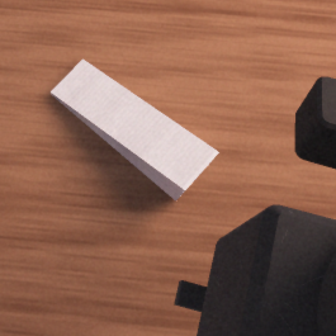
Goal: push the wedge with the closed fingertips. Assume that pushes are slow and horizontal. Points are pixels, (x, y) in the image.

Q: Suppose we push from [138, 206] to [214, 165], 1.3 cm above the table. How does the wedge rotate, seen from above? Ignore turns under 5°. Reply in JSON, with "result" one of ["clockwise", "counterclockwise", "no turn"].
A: {"result": "counterclockwise"}
